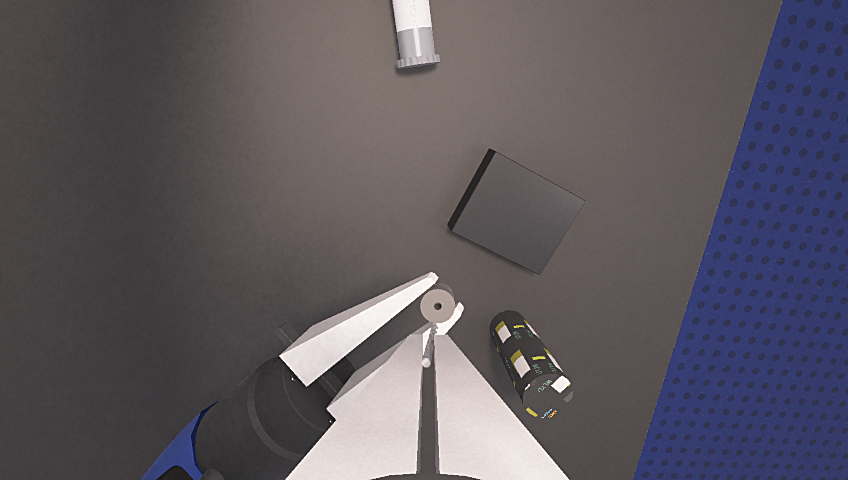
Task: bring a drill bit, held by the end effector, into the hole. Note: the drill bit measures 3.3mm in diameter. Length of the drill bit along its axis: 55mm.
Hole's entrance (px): (437, 306)
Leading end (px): (435, 325)
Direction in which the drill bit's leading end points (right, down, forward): [0.08, -0.04, 1.00]
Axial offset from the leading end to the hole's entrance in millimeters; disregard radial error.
Unclear from nearly end-on: about 4 to 28 mm. A look from the side would help.
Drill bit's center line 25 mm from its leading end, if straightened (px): (434, 341)
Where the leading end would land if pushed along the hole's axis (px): (435, 313)
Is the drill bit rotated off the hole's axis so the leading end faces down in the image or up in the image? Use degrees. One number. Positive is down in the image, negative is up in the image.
2
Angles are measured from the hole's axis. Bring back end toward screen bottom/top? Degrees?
Toward screen bottom, 2°
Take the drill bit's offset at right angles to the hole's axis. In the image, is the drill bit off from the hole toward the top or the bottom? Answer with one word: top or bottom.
bottom
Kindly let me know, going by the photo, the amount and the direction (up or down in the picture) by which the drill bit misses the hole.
Down, 3.8 mm
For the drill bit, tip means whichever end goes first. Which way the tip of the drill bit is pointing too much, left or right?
It points too much to the right.
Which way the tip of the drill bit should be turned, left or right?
It should be turned to the left.
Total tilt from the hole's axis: 3°
